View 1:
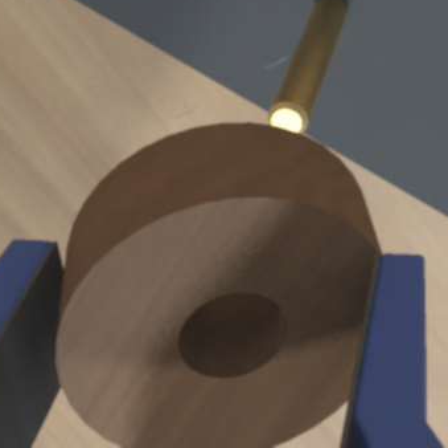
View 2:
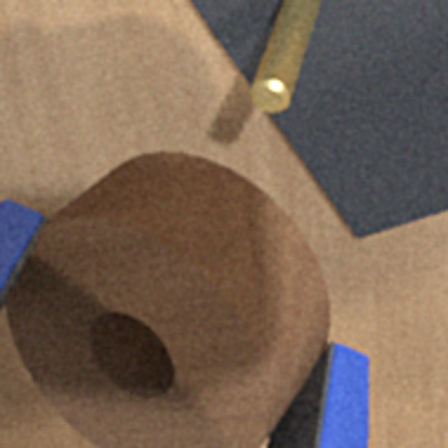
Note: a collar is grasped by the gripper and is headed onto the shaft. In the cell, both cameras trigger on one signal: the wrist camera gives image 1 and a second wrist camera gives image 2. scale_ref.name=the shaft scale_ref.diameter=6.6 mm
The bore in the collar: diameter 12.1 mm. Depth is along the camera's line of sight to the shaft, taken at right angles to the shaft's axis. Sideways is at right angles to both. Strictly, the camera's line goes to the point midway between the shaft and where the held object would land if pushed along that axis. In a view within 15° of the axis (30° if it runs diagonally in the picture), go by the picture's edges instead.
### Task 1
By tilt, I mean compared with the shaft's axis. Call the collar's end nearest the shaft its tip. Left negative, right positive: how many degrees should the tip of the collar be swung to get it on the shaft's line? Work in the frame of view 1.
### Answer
17.9°
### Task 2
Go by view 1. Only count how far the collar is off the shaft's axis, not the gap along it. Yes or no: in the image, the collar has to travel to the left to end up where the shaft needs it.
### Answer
No
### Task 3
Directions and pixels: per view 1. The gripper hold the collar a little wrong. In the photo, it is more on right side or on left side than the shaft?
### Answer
Left side
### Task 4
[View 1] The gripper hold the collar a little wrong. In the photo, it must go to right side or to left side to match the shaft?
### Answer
Right side
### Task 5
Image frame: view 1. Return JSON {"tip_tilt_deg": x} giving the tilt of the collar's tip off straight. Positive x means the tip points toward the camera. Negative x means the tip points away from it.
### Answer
{"tip_tilt_deg": -8.4}
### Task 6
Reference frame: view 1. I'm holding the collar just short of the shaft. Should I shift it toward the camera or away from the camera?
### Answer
I should shift it away from the camera.
